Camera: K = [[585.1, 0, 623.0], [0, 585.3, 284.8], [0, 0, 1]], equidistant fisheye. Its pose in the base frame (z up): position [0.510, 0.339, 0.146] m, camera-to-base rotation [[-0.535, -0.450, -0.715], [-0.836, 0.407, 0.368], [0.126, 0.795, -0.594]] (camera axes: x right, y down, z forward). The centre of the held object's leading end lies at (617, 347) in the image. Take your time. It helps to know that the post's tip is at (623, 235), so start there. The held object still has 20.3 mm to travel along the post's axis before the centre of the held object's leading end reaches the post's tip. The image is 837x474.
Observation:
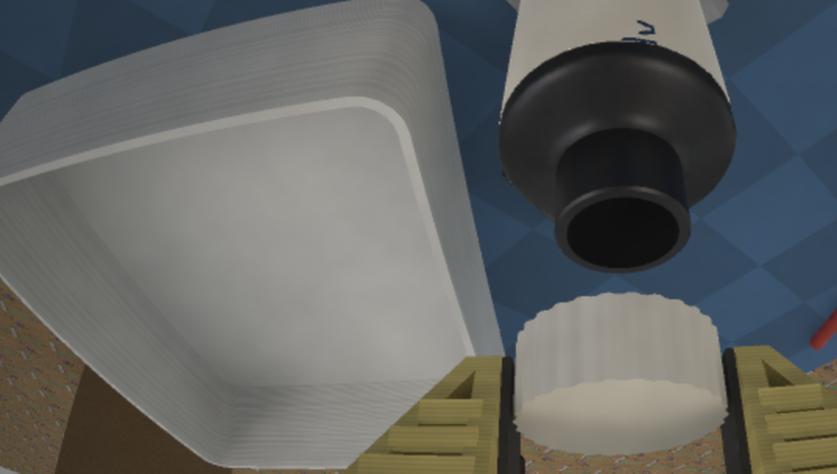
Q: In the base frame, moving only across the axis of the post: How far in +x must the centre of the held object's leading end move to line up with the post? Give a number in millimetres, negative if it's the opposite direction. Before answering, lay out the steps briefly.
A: Move right ≈ 1.7 mm, along [-0.51, -0.85, 0.08]
Move away from the camera ≈ 0.6 mm, along [-0.86, 0.51, -0.05]
x: 1.7 × -0.51 + 0.6 × -0.86 = -1.4 mm
Answer: -1.4
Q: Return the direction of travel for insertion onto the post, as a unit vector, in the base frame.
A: [0.00, -0.09, -1.00]
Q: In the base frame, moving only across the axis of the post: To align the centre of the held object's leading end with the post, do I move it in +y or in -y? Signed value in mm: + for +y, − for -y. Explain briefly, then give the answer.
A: Move right ≈ 1.7 mm, along [-0.51, -0.85, 0.08]
Move away from the camera ≈ 0.6 mm, along [-0.86, 0.51, -0.05]
y: 1.7 × -0.85 + 0.6 × 0.51 = -1.1 mm
Answer: -1.1
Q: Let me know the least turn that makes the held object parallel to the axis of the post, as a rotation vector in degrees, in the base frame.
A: [0, 0, 0]
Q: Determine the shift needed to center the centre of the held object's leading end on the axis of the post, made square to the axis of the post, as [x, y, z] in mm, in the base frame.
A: [-1.4, -1.2, 0.1]
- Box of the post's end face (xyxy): [556, 190, 688, 273]
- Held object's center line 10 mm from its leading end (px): (620, 414)
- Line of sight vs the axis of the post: 51°
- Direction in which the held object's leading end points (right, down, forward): [-0.05, -0.83, 0.56]
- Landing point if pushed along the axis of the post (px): (612, 233)
